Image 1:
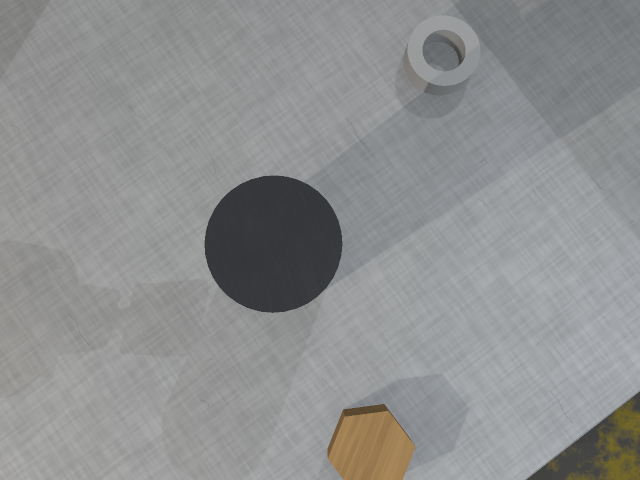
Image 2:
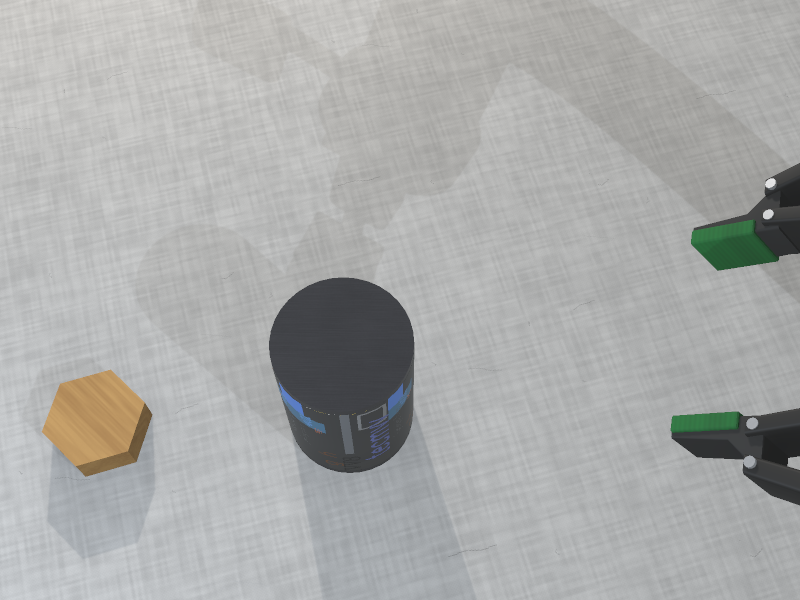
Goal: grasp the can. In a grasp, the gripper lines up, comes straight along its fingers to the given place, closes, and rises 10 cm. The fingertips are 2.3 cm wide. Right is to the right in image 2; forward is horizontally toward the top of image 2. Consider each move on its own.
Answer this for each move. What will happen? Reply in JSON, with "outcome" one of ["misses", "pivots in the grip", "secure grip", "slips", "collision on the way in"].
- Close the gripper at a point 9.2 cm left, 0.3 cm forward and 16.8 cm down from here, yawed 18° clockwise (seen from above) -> {"outcome": "misses"}
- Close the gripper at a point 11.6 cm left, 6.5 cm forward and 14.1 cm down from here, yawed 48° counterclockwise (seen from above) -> {"outcome": "misses"}
